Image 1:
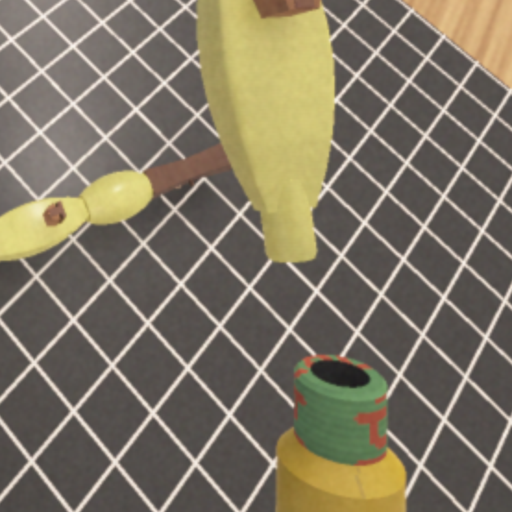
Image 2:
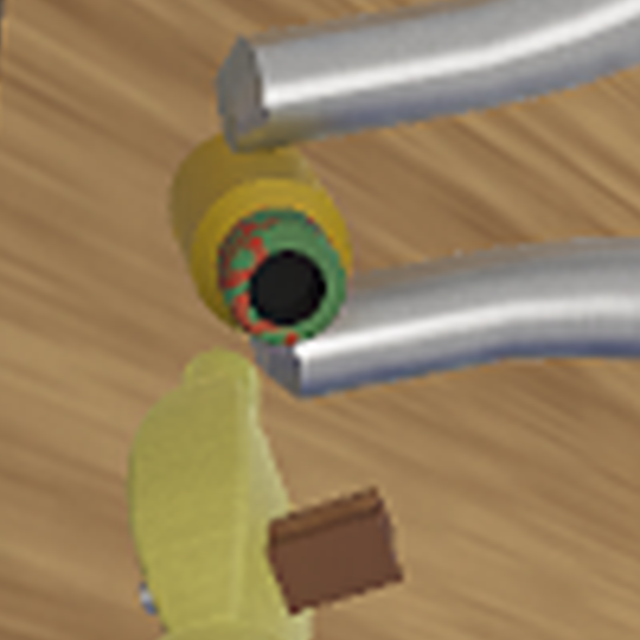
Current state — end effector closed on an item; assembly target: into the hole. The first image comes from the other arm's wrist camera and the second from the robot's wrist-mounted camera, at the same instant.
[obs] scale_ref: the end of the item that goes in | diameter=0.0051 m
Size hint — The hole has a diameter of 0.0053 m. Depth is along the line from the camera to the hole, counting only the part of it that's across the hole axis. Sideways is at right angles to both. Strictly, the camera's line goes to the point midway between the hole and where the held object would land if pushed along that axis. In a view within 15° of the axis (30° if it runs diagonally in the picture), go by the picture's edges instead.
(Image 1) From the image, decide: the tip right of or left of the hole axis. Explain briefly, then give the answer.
Tip at (291,257), hole at (340,373)
Gap along the axis ≈ 8.3 mm
Pushed straight in, it lands at (290,343)
Its miss has a component of 49.8 px left
Scale that way ≈ 11.04 px/mm
Offset = 49.8 / 11.04 = 4.5 mm
Answer: left
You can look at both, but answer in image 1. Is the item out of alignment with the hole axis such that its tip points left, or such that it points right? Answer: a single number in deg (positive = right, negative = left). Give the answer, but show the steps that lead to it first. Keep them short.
Tip at (291,257)
20 mm back along its center line: (264,58)
If it were straight, that would be at (294,57)
The difference has a component of 30.3 px left
At about 9.83 px/mm, that's 30.3 / 9.83 = 3.1 mm
Its rear end leans asin(3.1 / 20) = 9° that way, so its tip points right
Answer: +9
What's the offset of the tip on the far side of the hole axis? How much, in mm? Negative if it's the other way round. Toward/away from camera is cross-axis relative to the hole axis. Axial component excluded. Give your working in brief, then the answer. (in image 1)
Image 1: tip at (291,257), hole at (340,373)
Image 2: tip at (219,381), hole at (286,288)
Let g be the gap along the axis, d the offset away from image 1's camera, and s the offset to the right in image 1
s ≈ -4.5 mm
In image 1 it looks 9.4 mm out along the axis: 0.92 g + 0.39 d + 0.01 s = 9.4
In image 2 it looks -6.6 mm across the axis (right is positive): -0.8 d + 0.6 s = -6.6
Solving: g = 8.2 mm, d = 4.9 mm
Answer: +4.9
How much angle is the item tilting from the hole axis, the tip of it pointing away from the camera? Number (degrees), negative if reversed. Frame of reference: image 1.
-6
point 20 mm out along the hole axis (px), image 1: (341,152)
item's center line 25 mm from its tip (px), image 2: (220,571)
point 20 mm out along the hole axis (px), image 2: (333,380)
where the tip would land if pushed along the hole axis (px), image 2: (204,344)
